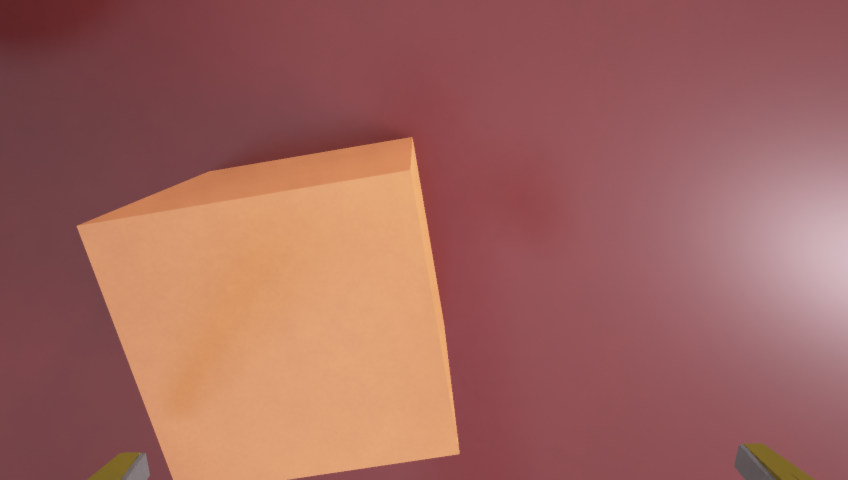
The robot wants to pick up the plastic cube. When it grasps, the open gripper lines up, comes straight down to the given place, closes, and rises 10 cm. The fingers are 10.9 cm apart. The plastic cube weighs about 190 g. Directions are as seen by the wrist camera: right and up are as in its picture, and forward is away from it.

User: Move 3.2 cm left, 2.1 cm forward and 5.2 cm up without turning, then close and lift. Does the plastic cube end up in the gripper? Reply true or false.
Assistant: true

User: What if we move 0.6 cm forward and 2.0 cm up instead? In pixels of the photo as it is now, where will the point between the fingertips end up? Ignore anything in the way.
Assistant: (443, 345)

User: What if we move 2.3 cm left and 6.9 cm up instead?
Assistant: (322, 87)

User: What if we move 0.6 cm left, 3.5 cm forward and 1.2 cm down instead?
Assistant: (413, 448)
